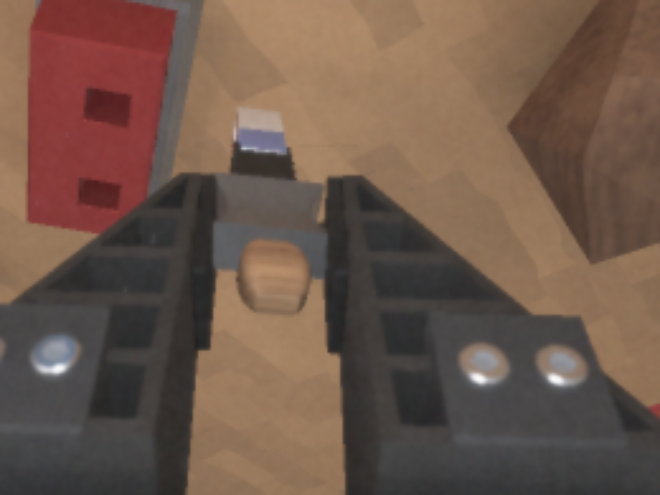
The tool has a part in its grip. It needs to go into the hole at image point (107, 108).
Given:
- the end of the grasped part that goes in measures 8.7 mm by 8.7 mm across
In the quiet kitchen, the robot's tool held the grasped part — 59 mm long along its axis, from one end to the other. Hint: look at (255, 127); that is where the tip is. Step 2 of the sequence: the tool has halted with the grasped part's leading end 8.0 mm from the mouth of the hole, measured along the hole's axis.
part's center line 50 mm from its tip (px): (272, 269)
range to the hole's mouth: 18.7 cm
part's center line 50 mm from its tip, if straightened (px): (238, 335)
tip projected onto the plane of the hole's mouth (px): (257, 102)
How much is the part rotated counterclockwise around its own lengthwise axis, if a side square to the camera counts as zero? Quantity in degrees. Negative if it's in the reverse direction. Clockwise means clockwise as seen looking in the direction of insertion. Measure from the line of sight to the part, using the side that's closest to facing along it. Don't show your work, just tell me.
-14.9
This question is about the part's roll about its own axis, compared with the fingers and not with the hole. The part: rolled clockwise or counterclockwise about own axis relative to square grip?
clockwise
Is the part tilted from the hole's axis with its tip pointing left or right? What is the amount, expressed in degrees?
left, 2.7°
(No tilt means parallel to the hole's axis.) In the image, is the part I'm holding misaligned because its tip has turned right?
No
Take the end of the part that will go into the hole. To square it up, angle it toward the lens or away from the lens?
Toward the lens
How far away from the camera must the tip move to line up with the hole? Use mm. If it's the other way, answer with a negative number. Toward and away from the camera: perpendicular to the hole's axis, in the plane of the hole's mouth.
9
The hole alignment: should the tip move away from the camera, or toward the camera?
away
